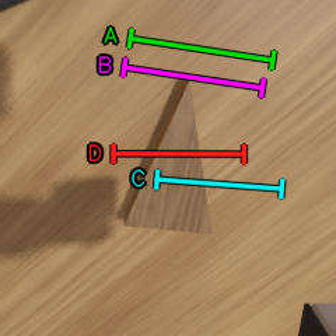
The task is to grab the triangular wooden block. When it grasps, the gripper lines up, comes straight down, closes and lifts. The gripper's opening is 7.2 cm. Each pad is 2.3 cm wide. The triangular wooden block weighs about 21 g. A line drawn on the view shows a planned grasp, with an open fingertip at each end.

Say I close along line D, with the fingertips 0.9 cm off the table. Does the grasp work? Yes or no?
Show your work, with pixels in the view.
Open fingertips: [113, 153] and [244, 154]
Way in: clear.
The fingers overlap it by 0.7 cm from their tips.
Width at the pads: 3.1 cm
Once gripped, the pads press on it about 15° from head-on.
Weight: about 21 g
Center of mass: [173, 180], 1.5 cm horizontally from the middle of where it's gripped
The pads can hold that.
Answer: Yes
